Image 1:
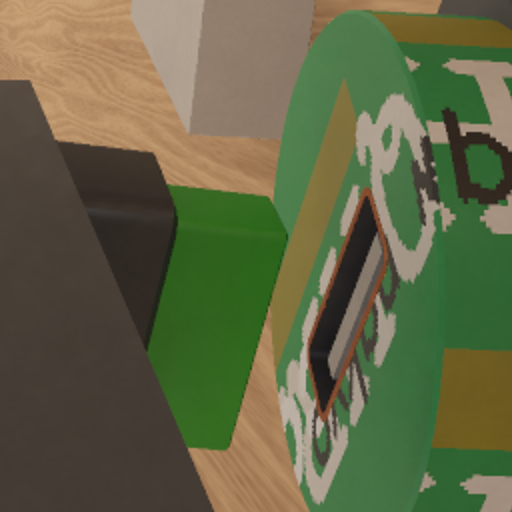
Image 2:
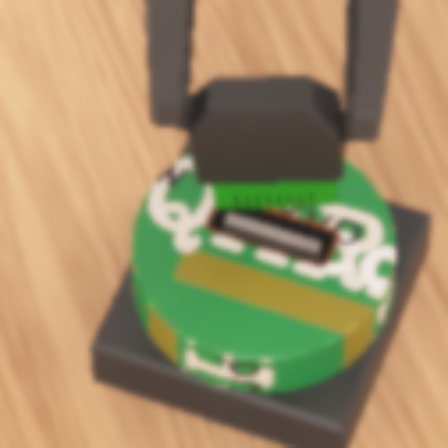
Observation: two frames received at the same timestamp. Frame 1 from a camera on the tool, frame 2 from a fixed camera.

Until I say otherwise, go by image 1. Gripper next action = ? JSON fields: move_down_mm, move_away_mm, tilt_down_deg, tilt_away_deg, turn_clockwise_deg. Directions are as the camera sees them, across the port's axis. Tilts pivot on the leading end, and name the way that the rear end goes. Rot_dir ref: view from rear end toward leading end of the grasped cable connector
{"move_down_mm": -1.8, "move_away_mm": 1.6, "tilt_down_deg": 3, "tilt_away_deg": 5, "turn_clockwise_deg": 18}
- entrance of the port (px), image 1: [344, 308]
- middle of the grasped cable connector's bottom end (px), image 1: [248, 324]
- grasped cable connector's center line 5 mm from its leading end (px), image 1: [191, 318]
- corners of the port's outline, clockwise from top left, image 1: [367, 190], [386, 257], [322, 418], [308, 351]
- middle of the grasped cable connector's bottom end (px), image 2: [276, 192]
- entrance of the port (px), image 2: [272, 230]
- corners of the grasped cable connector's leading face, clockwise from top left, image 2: [215, 177], [338, 175], [337, 207], [213, 209]
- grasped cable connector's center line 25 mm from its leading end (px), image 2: [262, 107]
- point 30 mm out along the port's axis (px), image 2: [272, 135]
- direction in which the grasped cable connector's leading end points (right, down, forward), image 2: [0.11, 0.68, 0.72]
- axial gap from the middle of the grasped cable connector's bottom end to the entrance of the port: 8.8 mm
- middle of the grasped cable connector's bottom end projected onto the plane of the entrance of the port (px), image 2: [276, 219]
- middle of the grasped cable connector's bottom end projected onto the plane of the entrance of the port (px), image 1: [350, 329]
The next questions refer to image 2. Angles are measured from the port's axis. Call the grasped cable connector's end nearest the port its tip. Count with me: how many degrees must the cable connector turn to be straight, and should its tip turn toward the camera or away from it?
2 degrees, away from the camera.
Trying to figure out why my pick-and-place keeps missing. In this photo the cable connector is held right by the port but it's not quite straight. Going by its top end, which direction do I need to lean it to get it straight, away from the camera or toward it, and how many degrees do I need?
Toward the camera, 2°
